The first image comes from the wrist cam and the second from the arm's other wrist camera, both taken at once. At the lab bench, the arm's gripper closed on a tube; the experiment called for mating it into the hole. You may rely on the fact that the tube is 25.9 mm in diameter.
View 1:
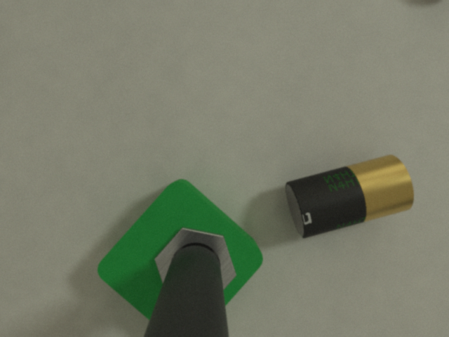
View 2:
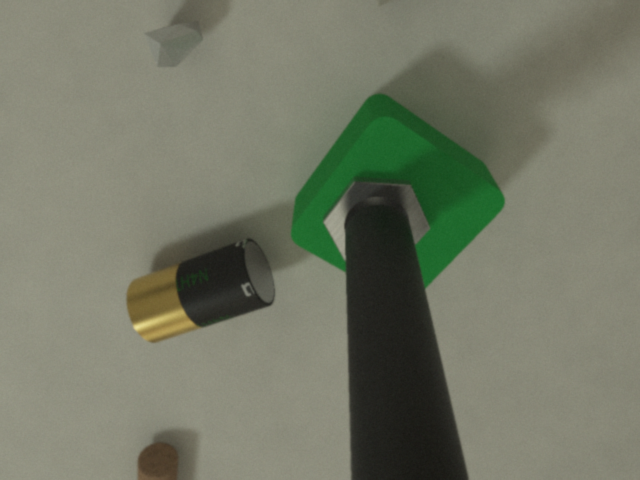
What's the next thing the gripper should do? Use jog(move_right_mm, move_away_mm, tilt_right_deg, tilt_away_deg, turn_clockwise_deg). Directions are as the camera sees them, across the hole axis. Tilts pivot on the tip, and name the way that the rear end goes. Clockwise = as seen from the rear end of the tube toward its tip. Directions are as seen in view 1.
jog(0.0, 0.0, 0, 0, 0)
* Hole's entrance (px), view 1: (195, 267)
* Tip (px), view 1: (194, 271)
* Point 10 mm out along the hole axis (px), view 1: (194, 273)
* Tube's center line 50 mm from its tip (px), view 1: (190, 311)
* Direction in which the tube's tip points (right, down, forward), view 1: [-0.04, -0.02, 1.00]
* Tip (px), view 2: (377, 234)
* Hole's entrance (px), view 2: (376, 225)
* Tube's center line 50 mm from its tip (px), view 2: (388, 318)
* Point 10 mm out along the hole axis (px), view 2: (378, 239)
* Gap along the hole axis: 6.5 mm
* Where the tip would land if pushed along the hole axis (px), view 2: (376, 225)
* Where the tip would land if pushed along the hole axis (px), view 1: (195, 267)

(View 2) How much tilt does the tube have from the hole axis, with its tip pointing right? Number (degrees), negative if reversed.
0

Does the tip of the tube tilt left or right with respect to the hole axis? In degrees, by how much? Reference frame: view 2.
0°
